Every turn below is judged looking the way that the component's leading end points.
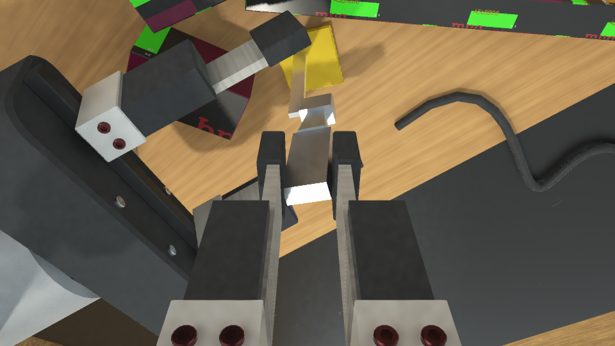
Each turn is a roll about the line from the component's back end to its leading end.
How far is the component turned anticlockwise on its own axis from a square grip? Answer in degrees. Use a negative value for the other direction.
14.8
